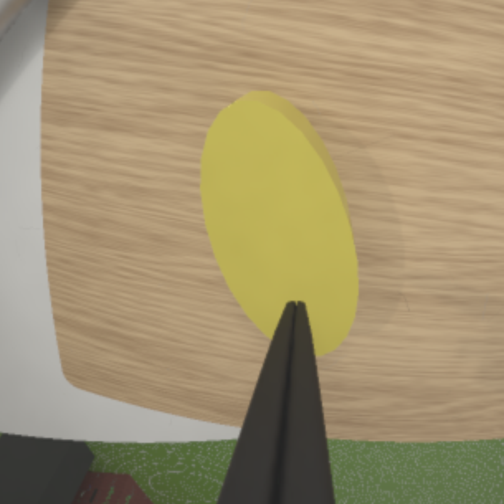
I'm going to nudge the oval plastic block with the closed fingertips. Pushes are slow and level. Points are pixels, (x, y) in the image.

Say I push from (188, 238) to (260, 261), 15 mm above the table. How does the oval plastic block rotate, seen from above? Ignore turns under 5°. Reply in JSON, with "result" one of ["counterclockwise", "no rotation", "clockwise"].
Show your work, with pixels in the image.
In the image, it goes mostly right.
The center of mass is at (284, 226). Projected to the push's height, it's at (285, 222).
The push's line passes below the center of mass.
Pushing right, below the center of mass, turns it counterclockwise.
Answer: {"result": "counterclockwise"}
